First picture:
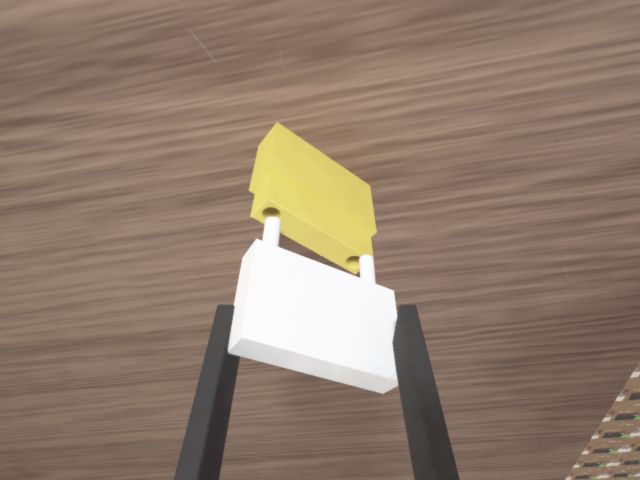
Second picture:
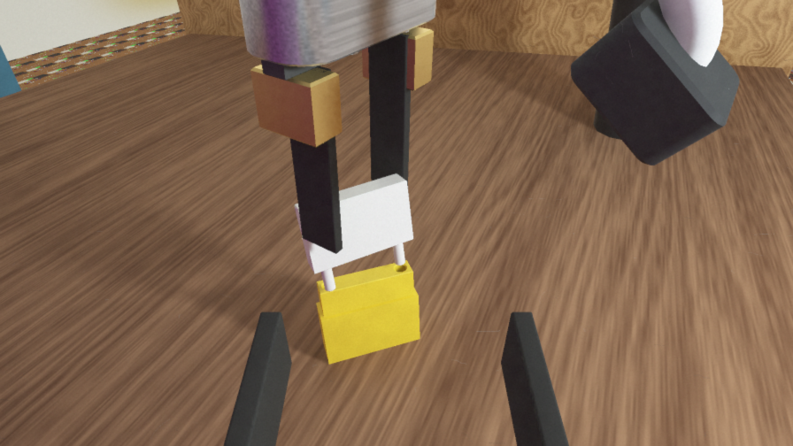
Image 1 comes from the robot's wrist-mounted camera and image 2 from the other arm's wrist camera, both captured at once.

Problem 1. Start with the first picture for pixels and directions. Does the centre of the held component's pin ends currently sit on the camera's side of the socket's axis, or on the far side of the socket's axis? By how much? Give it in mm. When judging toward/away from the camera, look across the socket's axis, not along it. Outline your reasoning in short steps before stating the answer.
The first picture: leading end at x=321, y=240, socket at x=315, y=239
The second picture: leading end at x=366, y=275, socket at x=364, y=276
Let g be the gap along the axis, d the offset away from the first picture's camera, and s the offset to the right in the first picture
s ≈ 2.7 mm
In the first picture it looks 0.2 mm out along the axis: 0.69 g + 0.72 d - 0.01 s = 0.2
In the second picture it looks 0.7 mm across the axis (right is positive): -0.75 d - 0.66 s = 0.7
Solving: g = 3.8 mm, d = -3.3 mm
Final answer: 3.3 mm to the camera's side
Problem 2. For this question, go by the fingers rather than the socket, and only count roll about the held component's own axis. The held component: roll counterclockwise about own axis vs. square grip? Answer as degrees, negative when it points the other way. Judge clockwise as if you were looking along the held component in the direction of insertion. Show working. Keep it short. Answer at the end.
Across its leading end, its midline runs from x=266, y=218 to x=371, y=260
Square in the fingers, that would run from x=260, y=239 to x=383, y=241
So it's rolled about 30° clockwise
Final answer: -30
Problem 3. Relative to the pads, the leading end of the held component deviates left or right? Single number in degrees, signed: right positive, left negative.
+1
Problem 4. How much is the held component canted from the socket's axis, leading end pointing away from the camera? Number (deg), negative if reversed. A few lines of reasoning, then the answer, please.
If it were straight, the held component would be seen about 44° from end-on
It's seen about 49° from end-on
Its rear end leans 49 - 44 = 5° away from the camera, so its leading end points towards the camera
Final answer: -5
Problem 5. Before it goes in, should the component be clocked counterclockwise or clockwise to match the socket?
clockwise
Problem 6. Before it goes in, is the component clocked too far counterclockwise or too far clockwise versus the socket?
counterclockwise
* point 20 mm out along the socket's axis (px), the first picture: x=314, y=278
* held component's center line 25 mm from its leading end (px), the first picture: x=321, y=295
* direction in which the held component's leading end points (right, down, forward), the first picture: [0.02, -0.74, 0.68]
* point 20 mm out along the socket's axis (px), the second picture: x=361, y=247
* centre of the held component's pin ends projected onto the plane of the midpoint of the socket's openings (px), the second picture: x=366, y=280
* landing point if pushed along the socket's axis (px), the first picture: x=321, y=234
